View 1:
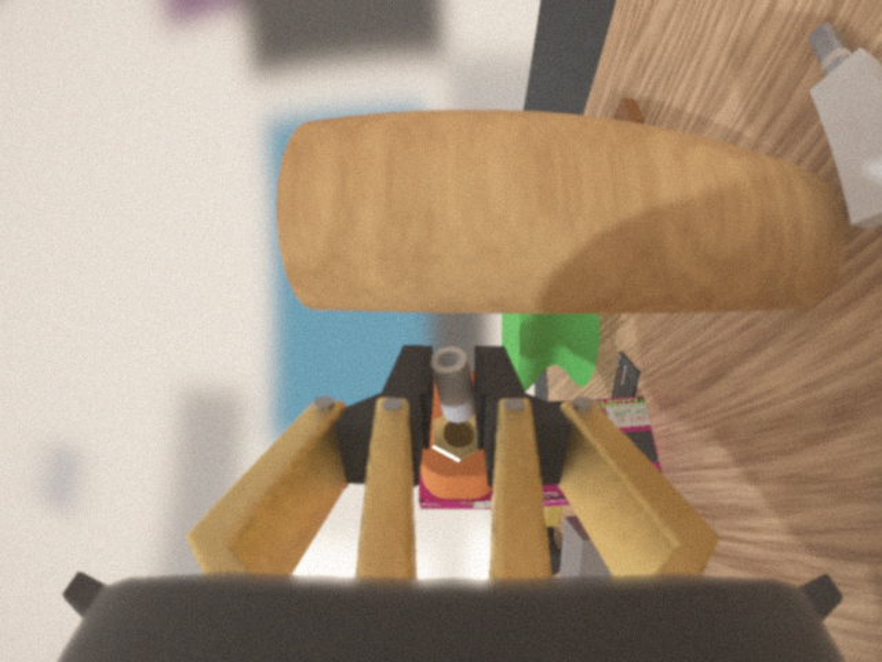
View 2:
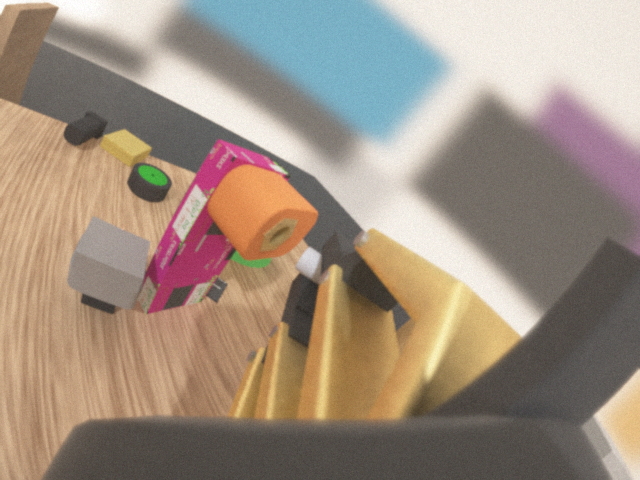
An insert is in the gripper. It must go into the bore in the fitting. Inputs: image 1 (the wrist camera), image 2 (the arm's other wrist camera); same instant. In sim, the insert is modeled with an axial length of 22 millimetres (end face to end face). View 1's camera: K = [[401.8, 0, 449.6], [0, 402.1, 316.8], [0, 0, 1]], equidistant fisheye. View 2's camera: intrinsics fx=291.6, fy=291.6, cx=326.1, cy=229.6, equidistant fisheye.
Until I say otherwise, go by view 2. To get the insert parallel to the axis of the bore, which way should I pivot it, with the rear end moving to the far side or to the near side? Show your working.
Tip at (302, 258)
10 mm back along its center line: (323, 271)
If it were straight, that would be at (319, 275)
The difference has a component of 0.7 px to the far side
At about 0.52 px/mm, that's 0.7 / 0.52 = 1.3 mm
Its rear end leans asin(1.3 / 10) = 7° that way, so its tip points to the near side
Answer: Near side

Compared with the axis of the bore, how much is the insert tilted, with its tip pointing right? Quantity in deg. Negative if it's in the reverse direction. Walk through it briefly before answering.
Tip at (302, 258)
10 mm back along its center line: (323, 271)
If it were straight, that would be at (319, 275)
The difference has a component of 5.8 px right
At about 2.49 px/mm, that's 5.8 / 2.49 = 2.3 mm
Its rear end leans asin(2.3 / 10) = 13° that way, so its tip points left
Answer: -13

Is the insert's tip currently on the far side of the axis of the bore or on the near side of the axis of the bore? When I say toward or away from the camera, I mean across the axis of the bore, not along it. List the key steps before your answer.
View 2: tip at (302, 258), bore at (279, 236)
View 1: tip at (459, 408), bore at (459, 432)
Let g be the gap along the axis, d the offset away from view 2's camera, and s the offset to the right in view 2
s ≈ 0.9 mm
In view 2 it looks 12.9 mm out along the axis: 0.92 g + 0.39 d = 12.9
In view 1 it looks 7.6 mm out along the axis: 0.41 g + 0.85 d + 0.34 s = 7.6
Solving: g = 13.1 mm, d = 2.3 mm
Answer: Far side
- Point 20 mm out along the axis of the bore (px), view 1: (460, 405)
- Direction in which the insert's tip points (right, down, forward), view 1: [0.17, 0.79, 0.59]
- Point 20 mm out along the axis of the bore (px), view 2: (311, 271)
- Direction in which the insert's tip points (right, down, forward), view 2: [-0.83, -0.54, 0.13]
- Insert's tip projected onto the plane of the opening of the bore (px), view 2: (282, 236)
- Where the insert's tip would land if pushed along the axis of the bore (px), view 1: (459, 426)

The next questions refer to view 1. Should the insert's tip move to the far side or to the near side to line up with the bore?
Near side

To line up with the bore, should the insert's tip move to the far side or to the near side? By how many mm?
Near side, 2.5 mm
